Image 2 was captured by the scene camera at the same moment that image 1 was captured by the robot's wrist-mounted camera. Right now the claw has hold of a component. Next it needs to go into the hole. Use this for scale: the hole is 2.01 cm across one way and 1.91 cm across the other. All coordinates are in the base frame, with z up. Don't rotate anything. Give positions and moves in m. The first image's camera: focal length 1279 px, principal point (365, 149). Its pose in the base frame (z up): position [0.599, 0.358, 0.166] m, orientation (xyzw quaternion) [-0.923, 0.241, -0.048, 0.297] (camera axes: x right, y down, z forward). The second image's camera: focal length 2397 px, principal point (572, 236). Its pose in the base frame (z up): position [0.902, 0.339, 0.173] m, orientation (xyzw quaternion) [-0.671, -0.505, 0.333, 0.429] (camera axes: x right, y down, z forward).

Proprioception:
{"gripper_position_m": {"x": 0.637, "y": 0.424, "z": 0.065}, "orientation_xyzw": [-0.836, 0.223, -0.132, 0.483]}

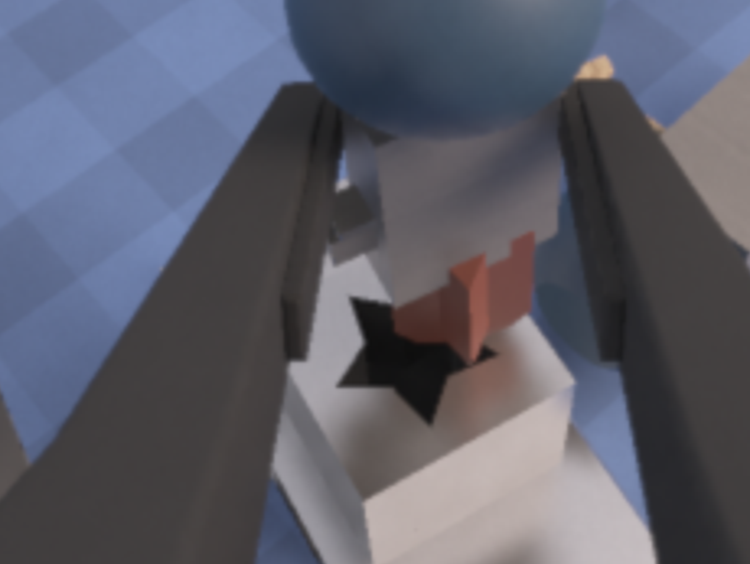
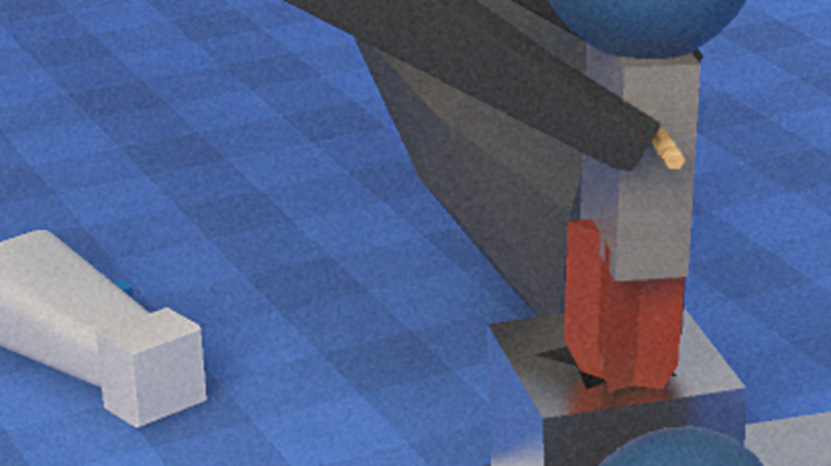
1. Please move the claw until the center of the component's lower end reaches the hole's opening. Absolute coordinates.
{"x": 0.630, "y": 0.424, "z": 0.065}
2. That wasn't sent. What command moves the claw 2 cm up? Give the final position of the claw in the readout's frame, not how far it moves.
{"x": 0.637, "y": 0.424, "z": 0.085}
